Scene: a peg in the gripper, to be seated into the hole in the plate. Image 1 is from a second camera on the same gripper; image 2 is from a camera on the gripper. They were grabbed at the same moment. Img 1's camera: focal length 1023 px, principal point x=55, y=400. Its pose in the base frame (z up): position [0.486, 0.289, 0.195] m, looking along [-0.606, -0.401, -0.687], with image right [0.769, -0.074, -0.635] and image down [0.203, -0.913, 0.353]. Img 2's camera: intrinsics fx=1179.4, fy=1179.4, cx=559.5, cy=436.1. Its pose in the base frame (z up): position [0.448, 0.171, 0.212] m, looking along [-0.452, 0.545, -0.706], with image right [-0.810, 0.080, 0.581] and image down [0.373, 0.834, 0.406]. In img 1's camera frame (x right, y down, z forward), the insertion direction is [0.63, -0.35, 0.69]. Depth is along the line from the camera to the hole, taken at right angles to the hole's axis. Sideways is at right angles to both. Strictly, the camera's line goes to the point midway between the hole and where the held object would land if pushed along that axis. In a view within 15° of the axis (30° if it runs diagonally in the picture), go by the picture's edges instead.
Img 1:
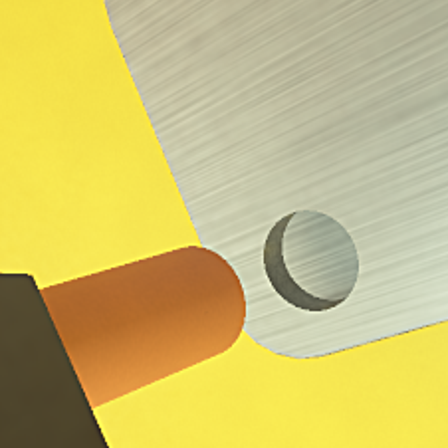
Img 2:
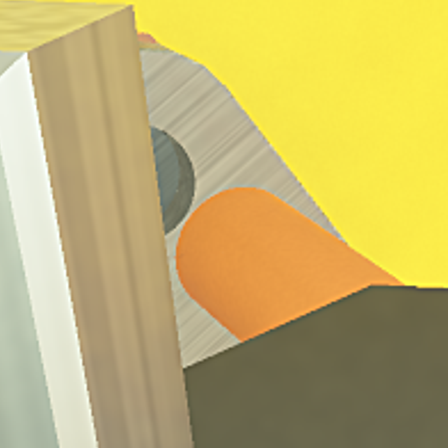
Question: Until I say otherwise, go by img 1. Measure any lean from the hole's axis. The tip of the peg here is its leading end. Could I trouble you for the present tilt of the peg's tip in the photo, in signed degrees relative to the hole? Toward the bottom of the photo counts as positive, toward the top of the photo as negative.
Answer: +5°
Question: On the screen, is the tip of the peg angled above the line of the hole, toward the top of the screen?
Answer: No
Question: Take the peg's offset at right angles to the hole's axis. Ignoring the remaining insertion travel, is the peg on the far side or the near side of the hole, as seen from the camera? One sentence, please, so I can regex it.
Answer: It is on the far side.
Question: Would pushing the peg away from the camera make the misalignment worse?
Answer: Yes
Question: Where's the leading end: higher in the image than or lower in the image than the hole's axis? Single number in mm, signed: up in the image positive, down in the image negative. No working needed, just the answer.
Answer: +3
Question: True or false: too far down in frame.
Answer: False
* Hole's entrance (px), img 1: x=309, y=261
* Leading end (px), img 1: x=197, y=302
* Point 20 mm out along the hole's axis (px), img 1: x=254, y=292
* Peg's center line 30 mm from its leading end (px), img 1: x=74, y=346
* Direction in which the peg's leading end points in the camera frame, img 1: [0.67, -0.27, 0.69]
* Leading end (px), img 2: x=239, y=251
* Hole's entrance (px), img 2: x=135, y=185
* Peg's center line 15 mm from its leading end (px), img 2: x=291, y=291
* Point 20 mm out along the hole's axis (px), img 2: x=181, y=220
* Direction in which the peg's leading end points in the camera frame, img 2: [-0.62, -0.45, 0.64]
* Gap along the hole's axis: 33 mm
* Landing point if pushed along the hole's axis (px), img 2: x=158, y=189
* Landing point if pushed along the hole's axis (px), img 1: x=294, y=250
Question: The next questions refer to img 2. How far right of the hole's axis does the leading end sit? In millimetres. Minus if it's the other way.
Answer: +3
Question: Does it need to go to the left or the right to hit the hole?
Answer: left
